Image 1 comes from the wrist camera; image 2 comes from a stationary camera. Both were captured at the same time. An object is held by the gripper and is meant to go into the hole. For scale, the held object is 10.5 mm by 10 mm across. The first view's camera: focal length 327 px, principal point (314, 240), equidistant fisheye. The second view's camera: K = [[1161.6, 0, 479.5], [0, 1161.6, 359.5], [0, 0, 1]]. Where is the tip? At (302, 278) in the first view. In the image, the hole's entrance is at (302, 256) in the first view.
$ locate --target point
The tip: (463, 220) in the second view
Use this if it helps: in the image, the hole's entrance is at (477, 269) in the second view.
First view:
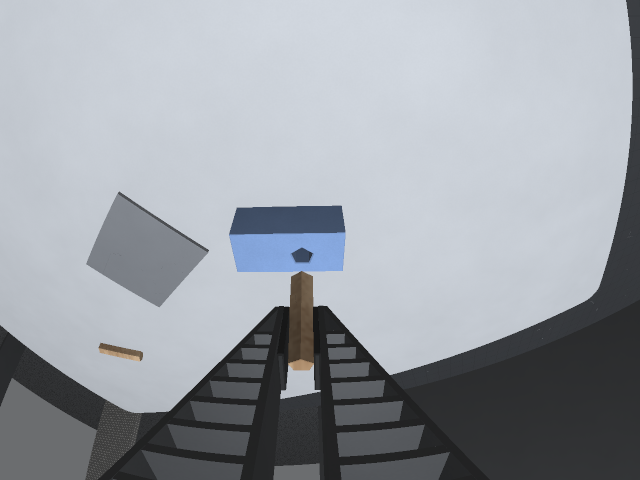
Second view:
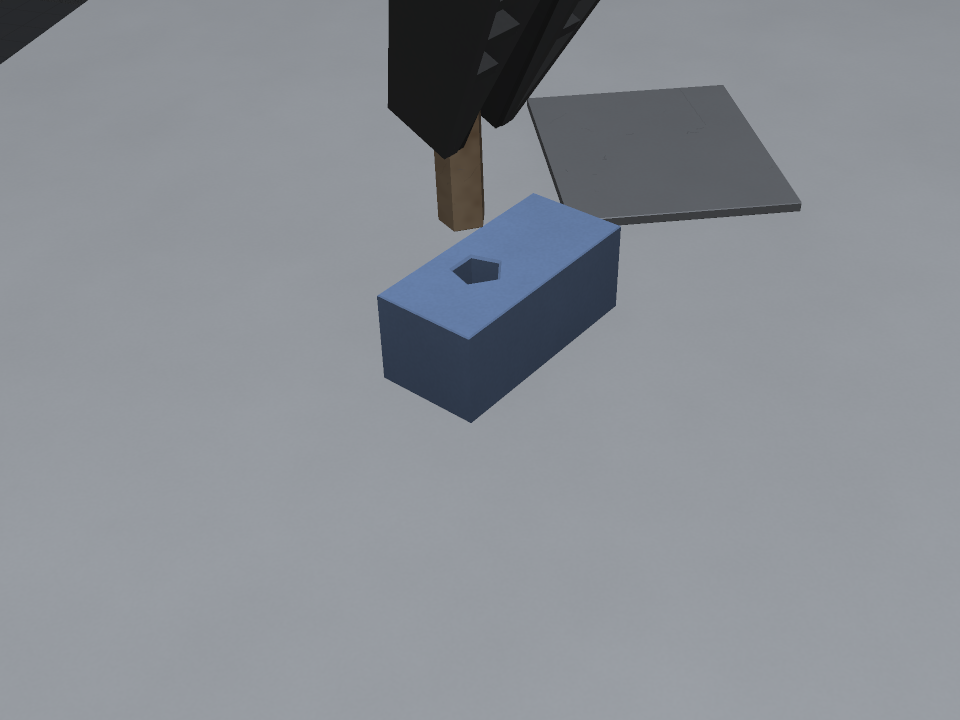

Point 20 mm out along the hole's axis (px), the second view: (475, 190)
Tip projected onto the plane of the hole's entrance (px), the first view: (302, 262)
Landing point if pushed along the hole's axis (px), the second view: (464, 263)
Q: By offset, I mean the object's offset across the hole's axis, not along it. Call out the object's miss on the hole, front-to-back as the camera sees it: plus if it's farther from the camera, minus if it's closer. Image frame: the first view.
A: +3.7 mm
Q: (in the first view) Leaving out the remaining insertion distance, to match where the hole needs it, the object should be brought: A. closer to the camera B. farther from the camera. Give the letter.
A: A
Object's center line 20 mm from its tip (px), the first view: (301, 311)
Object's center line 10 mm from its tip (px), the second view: (461, 179)
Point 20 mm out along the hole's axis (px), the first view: (301, 286)
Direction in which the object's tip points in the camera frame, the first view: [-0.02, -0.67, 0.75]
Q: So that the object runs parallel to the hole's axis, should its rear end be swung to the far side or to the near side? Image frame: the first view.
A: Near side
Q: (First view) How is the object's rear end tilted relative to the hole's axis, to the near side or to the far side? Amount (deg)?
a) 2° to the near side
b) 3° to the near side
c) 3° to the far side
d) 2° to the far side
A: d
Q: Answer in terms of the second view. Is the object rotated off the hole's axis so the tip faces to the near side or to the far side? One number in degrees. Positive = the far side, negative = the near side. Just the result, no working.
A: -1
